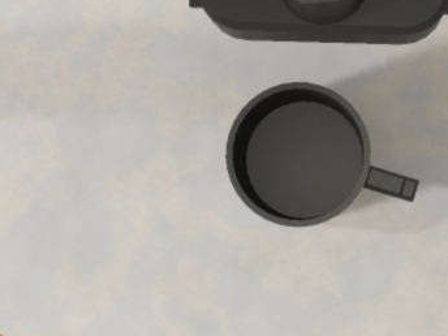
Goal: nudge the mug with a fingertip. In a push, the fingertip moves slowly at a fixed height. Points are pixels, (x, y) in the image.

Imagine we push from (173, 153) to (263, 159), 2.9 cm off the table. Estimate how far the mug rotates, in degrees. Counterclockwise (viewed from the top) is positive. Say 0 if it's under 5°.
0

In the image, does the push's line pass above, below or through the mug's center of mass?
Through it

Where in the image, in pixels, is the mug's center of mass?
(312, 160)
